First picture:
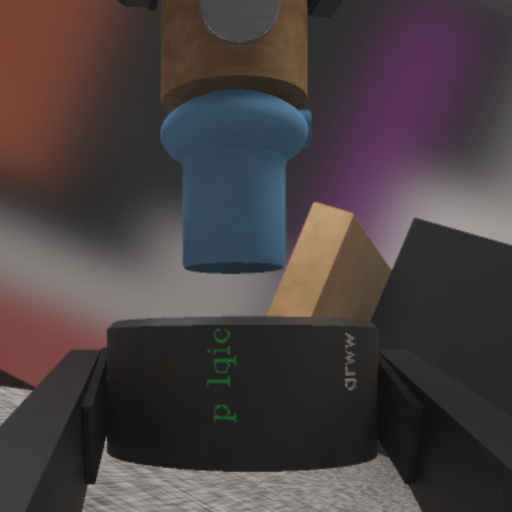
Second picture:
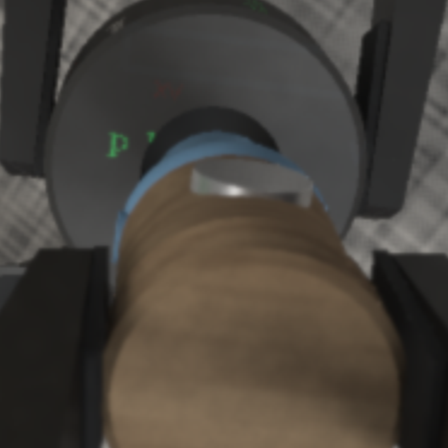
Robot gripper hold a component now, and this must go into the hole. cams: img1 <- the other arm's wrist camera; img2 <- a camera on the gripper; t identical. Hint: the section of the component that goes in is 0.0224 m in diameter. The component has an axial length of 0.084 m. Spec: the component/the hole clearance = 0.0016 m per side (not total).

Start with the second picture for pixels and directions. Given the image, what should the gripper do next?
It's lined up and straight, so push it straight in.
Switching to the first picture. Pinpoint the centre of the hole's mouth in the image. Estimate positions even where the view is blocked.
(233, 322)
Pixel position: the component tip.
(233, 268)
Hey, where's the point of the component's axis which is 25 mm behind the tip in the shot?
(233, 153)
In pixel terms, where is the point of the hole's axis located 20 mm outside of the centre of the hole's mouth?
(233, 230)
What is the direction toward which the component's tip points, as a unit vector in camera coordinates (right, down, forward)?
[0.00, 1.00, 0.01]
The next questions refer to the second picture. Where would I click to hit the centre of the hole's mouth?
(212, 177)
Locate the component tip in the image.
(215, 195)
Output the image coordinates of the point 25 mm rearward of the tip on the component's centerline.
(223, 239)
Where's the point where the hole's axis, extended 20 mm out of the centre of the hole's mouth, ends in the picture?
(217, 208)
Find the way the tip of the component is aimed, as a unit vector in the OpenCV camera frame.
[0.02, -0.35, 0.94]
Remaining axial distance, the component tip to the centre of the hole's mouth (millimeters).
12 mm
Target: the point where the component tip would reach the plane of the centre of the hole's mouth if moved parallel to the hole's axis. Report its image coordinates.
(212, 177)
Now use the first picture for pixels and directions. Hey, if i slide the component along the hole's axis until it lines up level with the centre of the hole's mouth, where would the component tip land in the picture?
(233, 322)
